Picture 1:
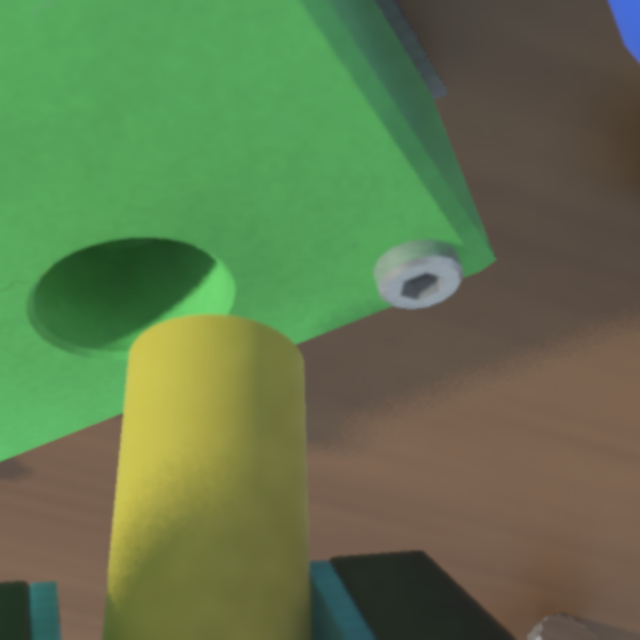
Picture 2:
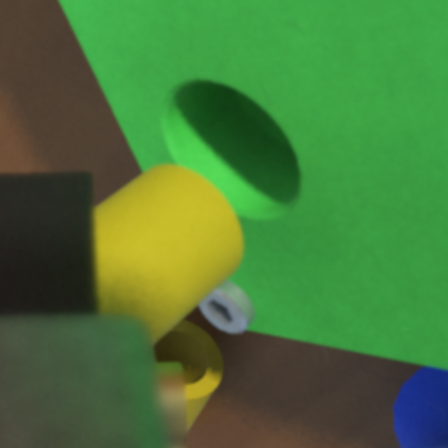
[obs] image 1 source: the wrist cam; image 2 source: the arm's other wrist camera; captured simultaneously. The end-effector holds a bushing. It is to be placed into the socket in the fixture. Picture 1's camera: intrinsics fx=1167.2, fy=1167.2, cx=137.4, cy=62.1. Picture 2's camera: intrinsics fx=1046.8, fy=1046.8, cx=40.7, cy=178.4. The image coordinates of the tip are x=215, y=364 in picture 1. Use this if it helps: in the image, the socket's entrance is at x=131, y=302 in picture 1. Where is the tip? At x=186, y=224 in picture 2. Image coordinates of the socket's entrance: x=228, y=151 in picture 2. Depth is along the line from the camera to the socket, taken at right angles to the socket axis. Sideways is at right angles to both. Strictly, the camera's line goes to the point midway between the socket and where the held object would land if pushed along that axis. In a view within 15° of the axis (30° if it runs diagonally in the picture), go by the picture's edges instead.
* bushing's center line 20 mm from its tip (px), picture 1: x=206, y=634
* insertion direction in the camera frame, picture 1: [-0.10, -0.69, 0.72]
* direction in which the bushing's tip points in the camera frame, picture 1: [0.08, -0.69, 0.72]
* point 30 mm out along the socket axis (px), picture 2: x=23, y=346
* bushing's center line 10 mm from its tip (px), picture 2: x=124, y=273
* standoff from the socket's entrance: 6 mm
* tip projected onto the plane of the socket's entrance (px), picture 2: x=221, y=190
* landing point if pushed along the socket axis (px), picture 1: x=205, y=299
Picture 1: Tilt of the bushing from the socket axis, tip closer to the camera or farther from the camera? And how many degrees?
farther, 1°
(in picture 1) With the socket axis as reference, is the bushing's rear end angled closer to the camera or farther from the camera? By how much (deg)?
closer, 1°
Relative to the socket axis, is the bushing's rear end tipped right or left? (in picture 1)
left
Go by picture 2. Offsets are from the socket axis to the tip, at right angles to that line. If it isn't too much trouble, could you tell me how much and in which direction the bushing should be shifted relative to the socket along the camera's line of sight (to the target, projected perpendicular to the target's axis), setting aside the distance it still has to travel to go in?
6 mm toward the camera
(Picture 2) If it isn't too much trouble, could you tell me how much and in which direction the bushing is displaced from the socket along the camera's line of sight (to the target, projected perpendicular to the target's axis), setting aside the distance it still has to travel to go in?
6 mm away from the camera
